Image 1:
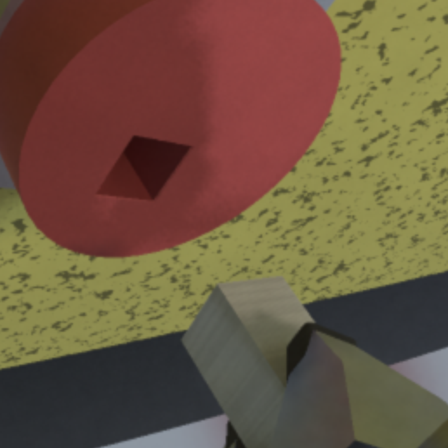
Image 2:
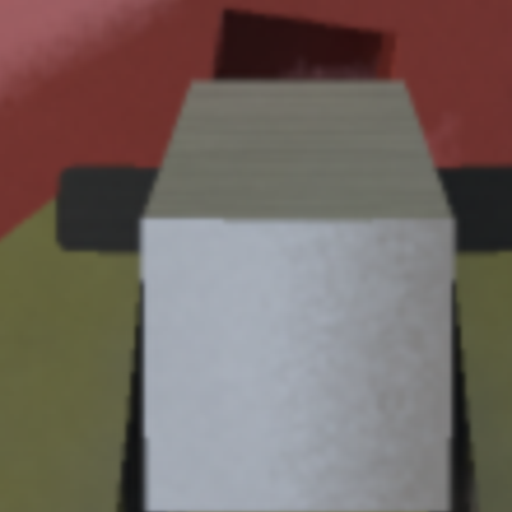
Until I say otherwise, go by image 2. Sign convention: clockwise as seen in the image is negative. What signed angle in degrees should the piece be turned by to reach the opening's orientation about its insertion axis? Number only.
-9
